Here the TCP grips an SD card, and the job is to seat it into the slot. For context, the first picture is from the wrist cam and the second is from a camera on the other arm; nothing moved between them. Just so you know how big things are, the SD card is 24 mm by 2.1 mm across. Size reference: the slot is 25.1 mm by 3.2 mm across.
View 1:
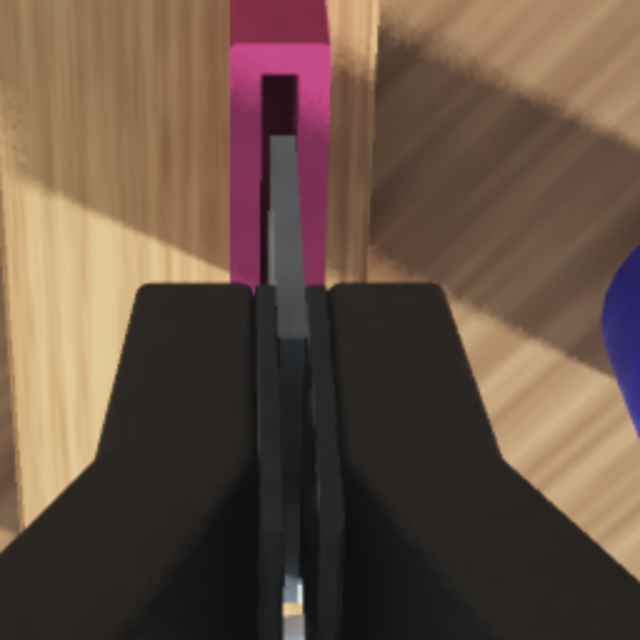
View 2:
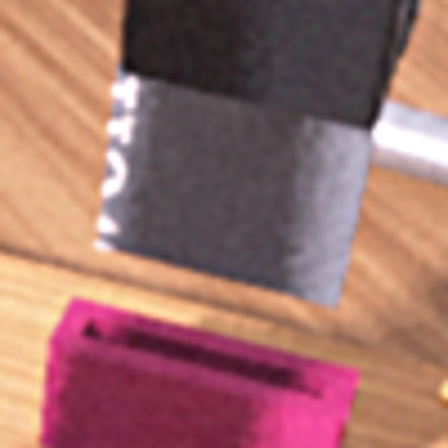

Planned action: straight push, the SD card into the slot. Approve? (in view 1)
Yes. It's lined up and straight, so slide it straight in.
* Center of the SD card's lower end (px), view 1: (280, 261)
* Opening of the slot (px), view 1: (278, 203)
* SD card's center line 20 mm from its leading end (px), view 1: (286, 387)
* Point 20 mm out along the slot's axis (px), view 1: (283, 318)
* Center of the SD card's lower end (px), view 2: (217, 273)
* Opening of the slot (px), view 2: (203, 357)
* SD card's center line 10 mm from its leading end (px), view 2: (231, 186)
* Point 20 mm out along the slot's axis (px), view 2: (231, 191)
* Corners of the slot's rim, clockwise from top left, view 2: (89, 317), (328, 379), (322, 398), (80, 335)
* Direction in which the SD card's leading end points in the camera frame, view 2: [-0.08, 0.75, 0.65]
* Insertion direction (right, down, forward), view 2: [-0.08, 0.75, 0.65]
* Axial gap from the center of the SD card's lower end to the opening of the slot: 10.5 mm
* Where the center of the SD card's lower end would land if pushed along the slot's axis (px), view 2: (203, 357)
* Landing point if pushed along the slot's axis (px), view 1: (278, 203)
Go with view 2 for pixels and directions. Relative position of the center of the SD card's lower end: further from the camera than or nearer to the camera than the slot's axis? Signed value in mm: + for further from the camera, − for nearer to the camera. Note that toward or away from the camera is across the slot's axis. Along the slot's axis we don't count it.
0.0
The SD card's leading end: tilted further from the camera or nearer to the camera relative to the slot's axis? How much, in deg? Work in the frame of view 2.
Nearer, 0.1 deg
